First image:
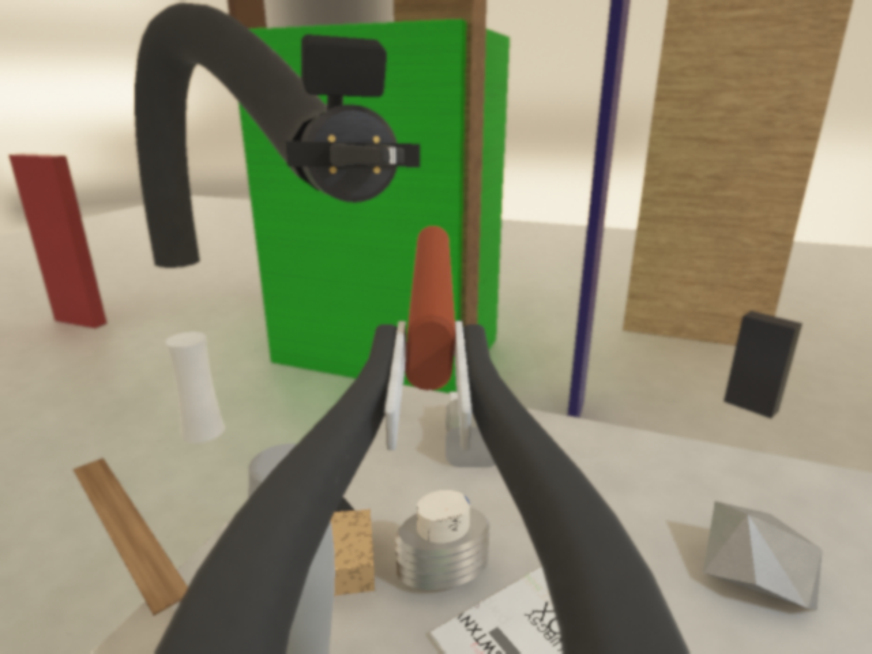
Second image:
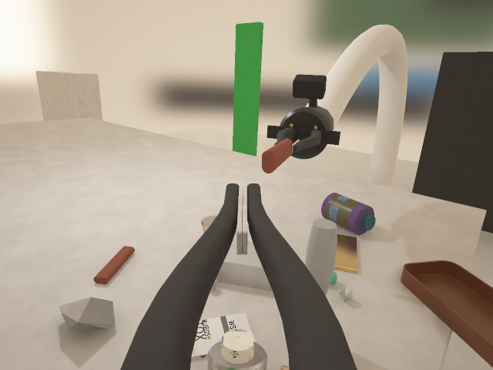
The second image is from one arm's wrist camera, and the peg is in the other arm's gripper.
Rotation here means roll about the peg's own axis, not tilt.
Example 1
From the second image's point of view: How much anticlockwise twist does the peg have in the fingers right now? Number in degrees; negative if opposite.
5

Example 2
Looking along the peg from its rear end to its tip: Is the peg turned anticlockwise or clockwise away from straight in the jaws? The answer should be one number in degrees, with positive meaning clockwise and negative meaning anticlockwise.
5

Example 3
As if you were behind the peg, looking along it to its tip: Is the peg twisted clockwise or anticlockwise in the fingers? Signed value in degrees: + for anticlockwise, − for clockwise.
-5
